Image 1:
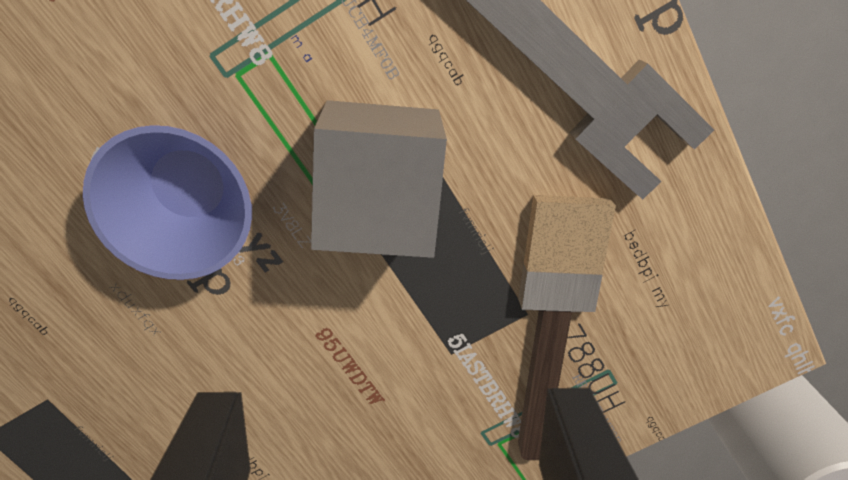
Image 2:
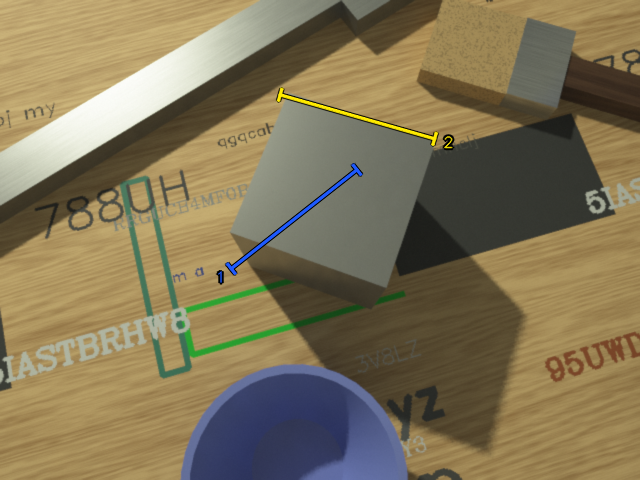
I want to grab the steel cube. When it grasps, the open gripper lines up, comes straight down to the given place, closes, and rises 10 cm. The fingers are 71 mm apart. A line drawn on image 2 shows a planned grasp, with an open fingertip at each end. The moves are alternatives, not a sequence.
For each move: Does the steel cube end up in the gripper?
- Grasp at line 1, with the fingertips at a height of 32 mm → No
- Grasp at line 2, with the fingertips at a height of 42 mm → No
